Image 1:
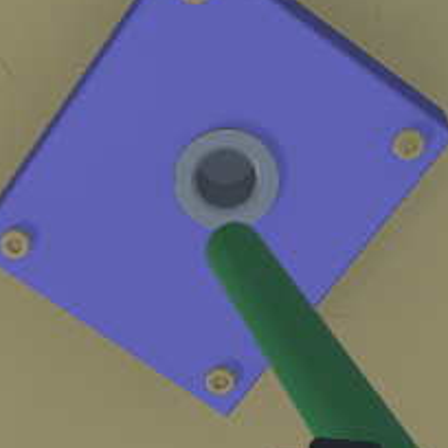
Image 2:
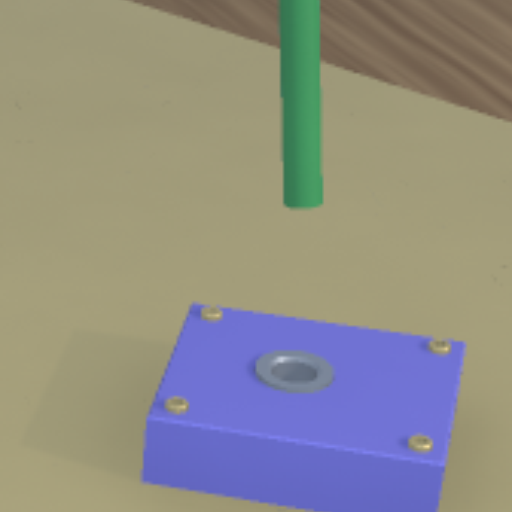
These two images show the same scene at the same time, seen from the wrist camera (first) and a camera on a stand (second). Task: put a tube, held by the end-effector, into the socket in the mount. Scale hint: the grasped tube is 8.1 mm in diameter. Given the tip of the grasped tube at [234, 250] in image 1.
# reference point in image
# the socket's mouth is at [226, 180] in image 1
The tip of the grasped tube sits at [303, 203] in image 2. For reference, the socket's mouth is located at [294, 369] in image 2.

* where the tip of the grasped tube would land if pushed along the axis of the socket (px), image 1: [230, 167]
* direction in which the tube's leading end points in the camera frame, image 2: [0.10, 0.92, 0.38]
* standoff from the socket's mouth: 41.0 mm
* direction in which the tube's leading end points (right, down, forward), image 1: [-0.15, -0.39, 0.91]
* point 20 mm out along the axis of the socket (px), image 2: [303, 289]
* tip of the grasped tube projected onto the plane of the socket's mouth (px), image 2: [284, 369]

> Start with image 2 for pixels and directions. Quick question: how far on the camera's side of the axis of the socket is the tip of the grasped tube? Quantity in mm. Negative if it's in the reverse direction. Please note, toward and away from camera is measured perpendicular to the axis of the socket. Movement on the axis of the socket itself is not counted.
0.6

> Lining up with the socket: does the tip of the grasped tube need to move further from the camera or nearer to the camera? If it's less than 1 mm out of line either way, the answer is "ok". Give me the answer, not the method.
ok
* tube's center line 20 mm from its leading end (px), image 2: [301, 111]

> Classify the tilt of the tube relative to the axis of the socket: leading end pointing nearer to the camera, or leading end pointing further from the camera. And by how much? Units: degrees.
nearer, 7.6°
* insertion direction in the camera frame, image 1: [0.03, -0.43, 0.90]

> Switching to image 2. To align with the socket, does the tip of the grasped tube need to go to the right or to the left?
right

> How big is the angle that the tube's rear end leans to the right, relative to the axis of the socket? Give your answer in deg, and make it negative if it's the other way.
-7.1
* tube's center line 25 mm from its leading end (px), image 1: [272, 306]
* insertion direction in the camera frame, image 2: [0.01, 0.85, 0.52]
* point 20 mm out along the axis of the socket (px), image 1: [227, 218]
